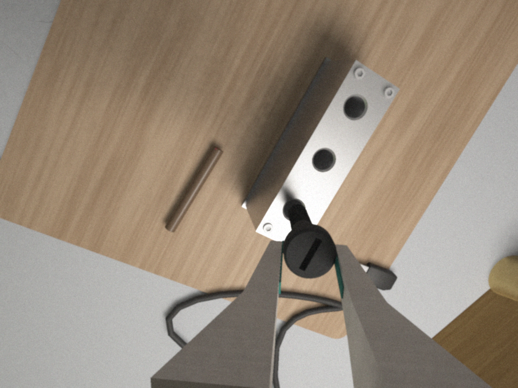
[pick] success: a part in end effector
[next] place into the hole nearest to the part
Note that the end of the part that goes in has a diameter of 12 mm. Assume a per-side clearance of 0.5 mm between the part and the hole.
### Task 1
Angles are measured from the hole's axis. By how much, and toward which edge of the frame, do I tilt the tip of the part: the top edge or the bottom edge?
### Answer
7° toward the top edge
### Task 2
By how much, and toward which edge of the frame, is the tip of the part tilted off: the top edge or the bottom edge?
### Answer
7° toward the bottom edge
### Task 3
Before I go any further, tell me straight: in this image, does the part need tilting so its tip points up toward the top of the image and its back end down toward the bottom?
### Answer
Yes
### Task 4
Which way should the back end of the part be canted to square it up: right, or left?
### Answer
It should be canted right.
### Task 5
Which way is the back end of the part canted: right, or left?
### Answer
It's canted left.
